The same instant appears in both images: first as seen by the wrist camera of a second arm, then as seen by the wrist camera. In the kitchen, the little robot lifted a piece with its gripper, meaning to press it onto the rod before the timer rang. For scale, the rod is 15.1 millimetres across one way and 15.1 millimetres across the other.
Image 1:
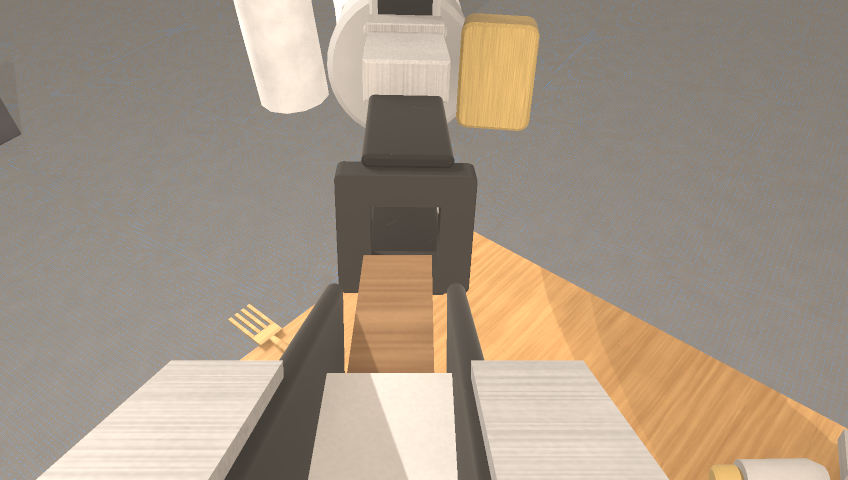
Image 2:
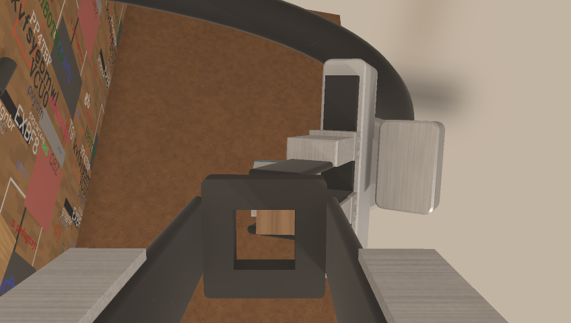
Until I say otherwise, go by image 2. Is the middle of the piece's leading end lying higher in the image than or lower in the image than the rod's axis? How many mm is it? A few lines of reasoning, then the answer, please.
Leading end at (265, 231), rod at (276, 215)
Gap along the axis ≈ 25.8 mm
Pushed straight on, it lands at (265, 212)
Its miss has a component of 2.7 px toward the top of the picture
Scale that way ≈ 2.63 px/mm
Offset = 2.7 / 2.63 = 1.0 mm
Answer: 1.0 mm higher

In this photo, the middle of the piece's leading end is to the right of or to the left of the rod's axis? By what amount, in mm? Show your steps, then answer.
Leading end at (265, 231), rod at (276, 215)
Gap along the axis ≈ 25.8 mm
Pushed straight on, it lands at (265, 212)
Its miss has a component of 11.6 px to the left
Scale that way ≈ 2.69 px/mm
Offset = 11.6 / 2.69 = 4.3 mm
Answer: 4.3 mm left

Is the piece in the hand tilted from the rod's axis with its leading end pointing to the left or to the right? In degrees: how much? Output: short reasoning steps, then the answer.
Leading end at (265, 231)
10 mm back along its center line: (263, 242)
If it were straight, that would be at (265, 241)
The difference has a component of 1.6 px to the left
At about 3.47 px/mm, that's 1.6 / 3.47 = 0.5 mm
Its rear end leans asin(0.5 / 10) = 3° that way, so its leading end points to the right
Answer: 3° right

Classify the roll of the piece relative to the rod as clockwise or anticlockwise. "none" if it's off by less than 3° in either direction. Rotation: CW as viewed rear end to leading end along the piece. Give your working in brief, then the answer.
Across its leading end, its midline runs from (207, 231) to (323, 231)
Matched to the rod, that would run from (207, 229) to (323, 233)
So it's rolled about 2° anticlockwise
Answer: none

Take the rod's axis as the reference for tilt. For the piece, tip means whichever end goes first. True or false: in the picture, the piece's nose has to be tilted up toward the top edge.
False
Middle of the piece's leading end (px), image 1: (405, 237)
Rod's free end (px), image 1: (398, 282)
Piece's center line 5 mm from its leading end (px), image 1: (404, 228)
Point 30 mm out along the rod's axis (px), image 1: (401, 215)
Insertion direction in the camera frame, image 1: [0.00, 0.54, -0.84]
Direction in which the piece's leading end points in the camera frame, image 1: [0.03, 0.51, -0.86]
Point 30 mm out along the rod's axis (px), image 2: (279, 238)
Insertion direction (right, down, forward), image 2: [-0.05, -0.12, 0.99]
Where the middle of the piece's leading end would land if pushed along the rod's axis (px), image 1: (402, 297)

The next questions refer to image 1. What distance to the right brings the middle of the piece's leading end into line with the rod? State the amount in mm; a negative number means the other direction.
-1.1

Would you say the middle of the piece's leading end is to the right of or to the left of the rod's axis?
Right
